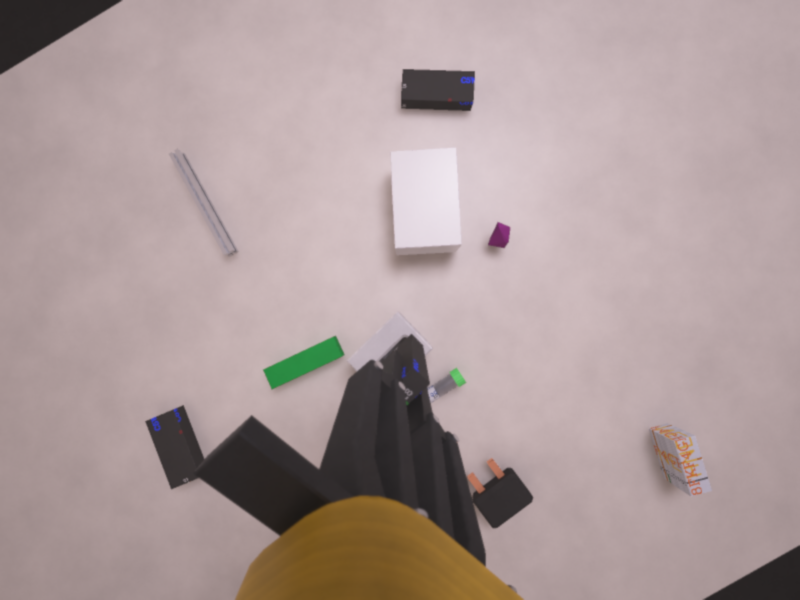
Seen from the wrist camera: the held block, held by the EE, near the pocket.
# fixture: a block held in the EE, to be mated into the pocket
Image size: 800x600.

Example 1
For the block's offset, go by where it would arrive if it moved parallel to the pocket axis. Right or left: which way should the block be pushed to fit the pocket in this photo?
It should be pushed to the left.
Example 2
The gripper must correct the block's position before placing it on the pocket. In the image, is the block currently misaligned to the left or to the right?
To the right
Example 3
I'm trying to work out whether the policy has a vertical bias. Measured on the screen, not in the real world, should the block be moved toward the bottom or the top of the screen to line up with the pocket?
Bottom
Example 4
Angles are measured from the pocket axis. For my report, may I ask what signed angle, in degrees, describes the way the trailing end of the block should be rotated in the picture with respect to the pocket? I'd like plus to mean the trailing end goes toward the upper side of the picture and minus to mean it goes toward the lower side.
+10.3°
